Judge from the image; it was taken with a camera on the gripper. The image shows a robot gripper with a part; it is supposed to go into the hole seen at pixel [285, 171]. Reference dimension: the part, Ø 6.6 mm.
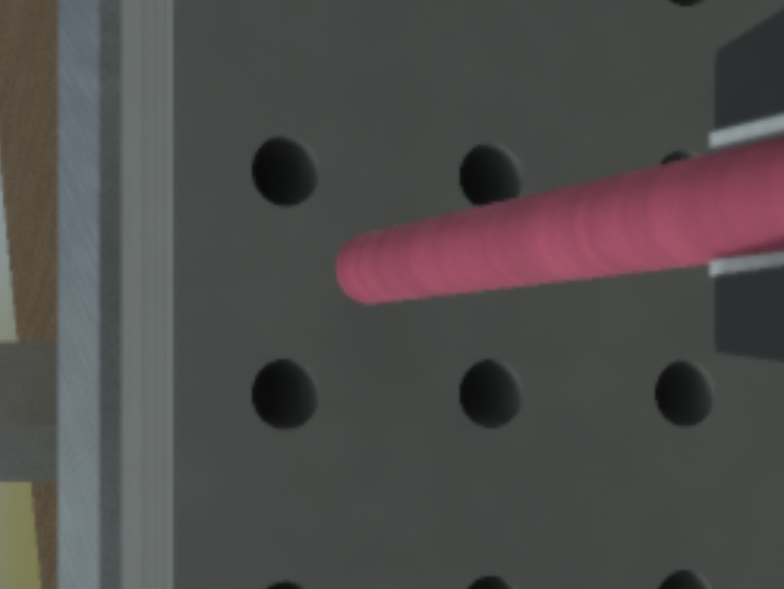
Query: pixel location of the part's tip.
[369, 268]
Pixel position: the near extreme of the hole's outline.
[252, 179]
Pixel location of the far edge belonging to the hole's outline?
[318, 162]
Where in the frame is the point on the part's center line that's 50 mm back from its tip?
[671, 215]
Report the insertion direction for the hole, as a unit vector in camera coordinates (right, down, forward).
[-0.22, 0.00, 0.97]
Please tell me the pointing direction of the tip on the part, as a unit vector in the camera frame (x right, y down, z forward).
[-0.22, 0.00, 0.97]
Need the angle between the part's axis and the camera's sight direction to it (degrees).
22°
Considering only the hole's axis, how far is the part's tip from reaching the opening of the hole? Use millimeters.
8 mm
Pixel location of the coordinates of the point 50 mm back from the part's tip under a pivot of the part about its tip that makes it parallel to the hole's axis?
[671, 215]
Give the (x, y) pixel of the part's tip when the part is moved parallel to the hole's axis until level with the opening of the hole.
[338, 273]
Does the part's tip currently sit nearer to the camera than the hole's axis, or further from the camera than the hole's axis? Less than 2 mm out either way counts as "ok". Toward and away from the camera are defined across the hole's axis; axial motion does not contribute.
Further
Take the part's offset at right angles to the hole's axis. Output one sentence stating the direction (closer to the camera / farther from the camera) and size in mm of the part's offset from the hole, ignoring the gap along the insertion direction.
The part is 3 mm farther from the camera.
